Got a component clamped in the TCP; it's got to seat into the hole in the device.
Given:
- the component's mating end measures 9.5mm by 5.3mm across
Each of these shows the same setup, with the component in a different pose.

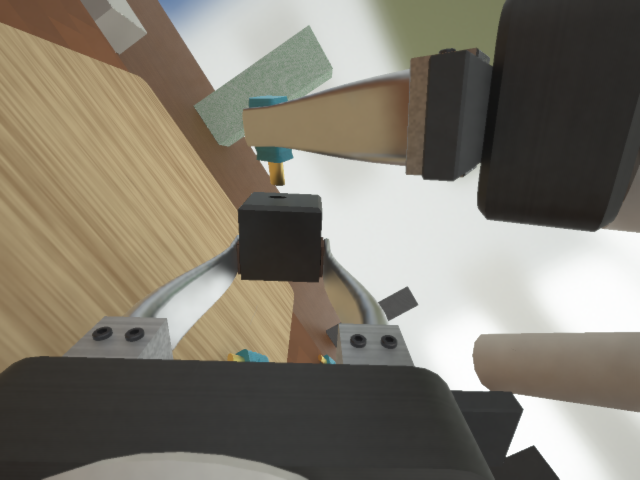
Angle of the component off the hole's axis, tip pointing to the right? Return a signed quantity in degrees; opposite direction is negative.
6
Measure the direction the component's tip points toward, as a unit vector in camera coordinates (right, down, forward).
[0.05, 0.87, 0.49]
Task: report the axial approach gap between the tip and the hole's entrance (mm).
6.5 mm

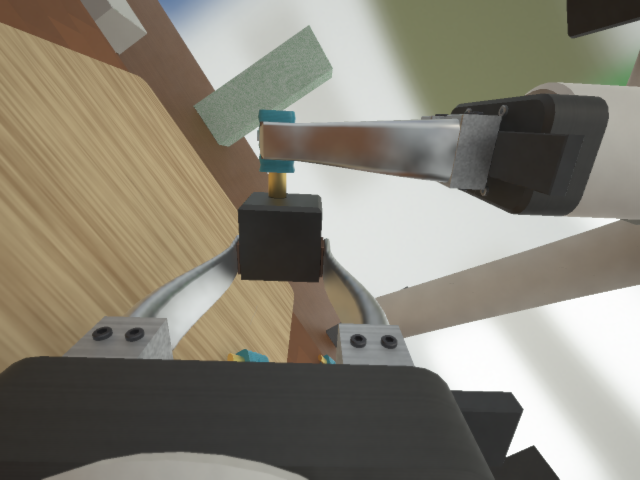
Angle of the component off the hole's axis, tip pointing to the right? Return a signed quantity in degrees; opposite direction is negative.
0
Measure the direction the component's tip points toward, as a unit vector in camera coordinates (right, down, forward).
[-0.05, 0.93, 0.35]
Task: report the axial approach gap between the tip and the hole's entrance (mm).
0.2 mm

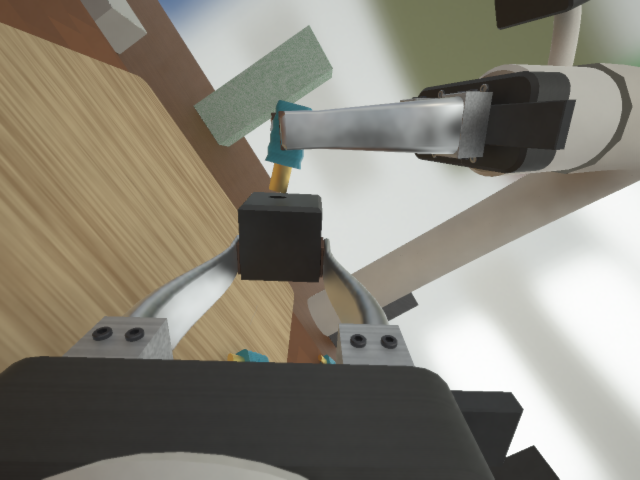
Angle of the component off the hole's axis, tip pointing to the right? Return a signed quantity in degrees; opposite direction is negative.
-12
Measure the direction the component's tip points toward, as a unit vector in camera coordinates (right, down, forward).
[-0.24, 0.94, 0.23]
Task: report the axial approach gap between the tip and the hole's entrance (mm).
3.9 mm

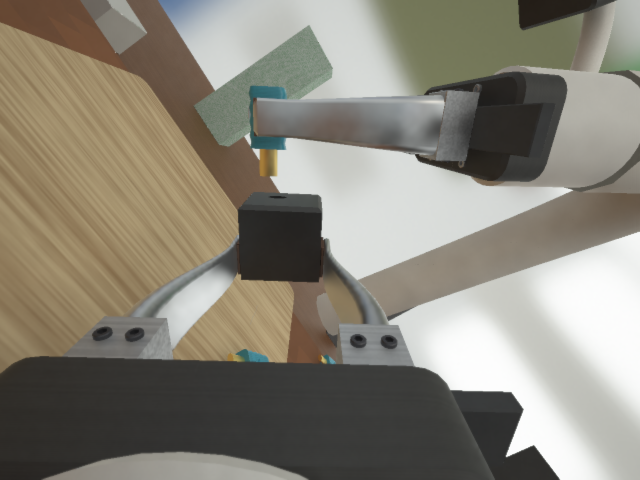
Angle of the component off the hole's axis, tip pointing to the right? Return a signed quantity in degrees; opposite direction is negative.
0
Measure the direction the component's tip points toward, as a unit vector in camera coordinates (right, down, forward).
[-0.04, 0.96, 0.28]
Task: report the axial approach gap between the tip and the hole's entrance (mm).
10.4 mm

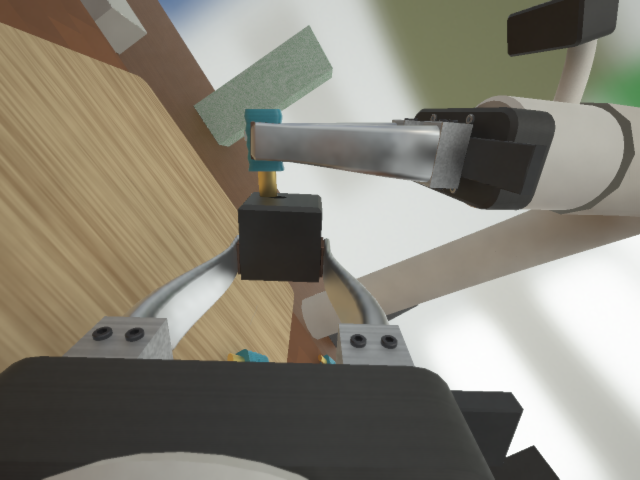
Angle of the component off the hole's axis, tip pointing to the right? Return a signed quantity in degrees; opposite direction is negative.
3
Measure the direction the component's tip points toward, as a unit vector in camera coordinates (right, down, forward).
[0.00, 0.94, 0.34]
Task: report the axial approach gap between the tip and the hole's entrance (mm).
0.4 mm

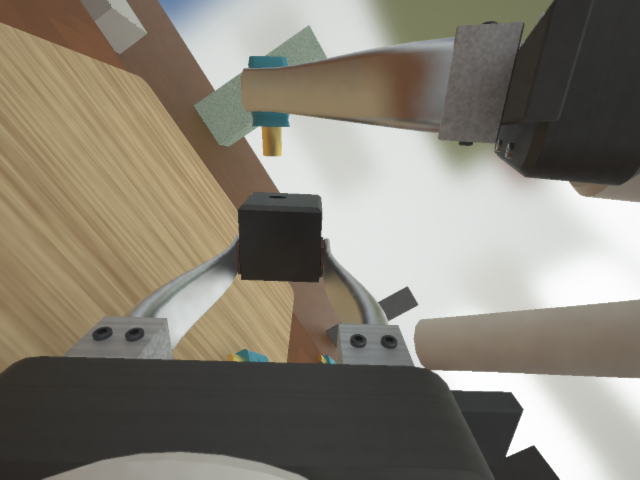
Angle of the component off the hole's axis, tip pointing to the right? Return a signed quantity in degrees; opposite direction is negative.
2
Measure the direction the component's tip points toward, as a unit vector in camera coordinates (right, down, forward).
[-0.01, 0.94, 0.35]
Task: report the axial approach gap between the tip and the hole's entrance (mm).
21.8 mm

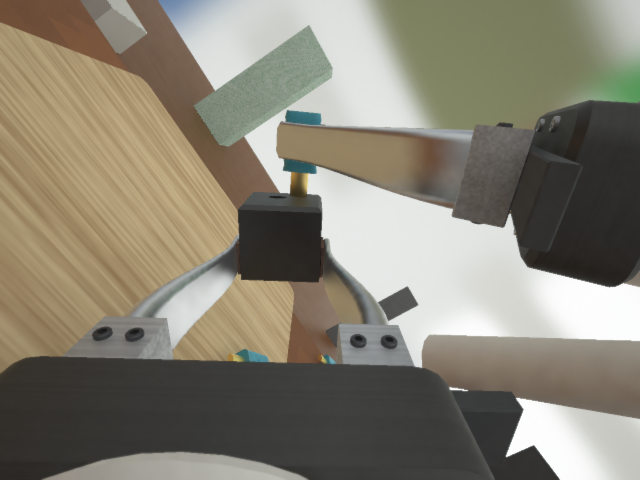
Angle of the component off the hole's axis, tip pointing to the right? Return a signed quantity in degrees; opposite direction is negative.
-3
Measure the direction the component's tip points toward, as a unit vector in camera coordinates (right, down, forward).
[-0.09, 0.92, 0.38]
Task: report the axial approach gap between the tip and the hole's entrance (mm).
0.4 mm

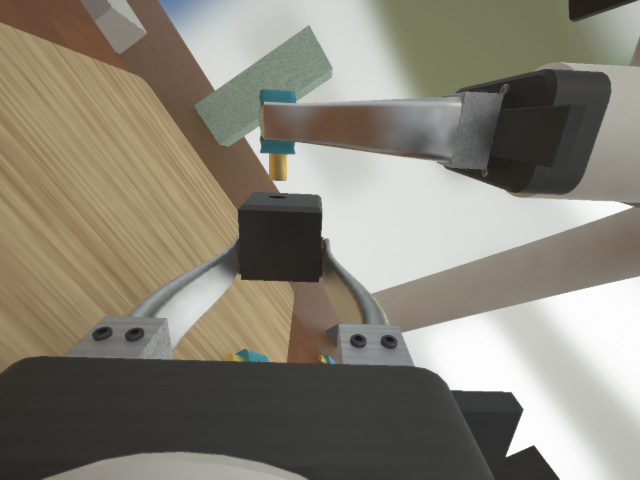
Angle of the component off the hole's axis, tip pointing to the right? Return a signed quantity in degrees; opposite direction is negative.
0
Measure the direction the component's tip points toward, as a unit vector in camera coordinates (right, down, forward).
[-0.05, 0.95, 0.32]
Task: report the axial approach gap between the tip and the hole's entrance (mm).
8.8 mm
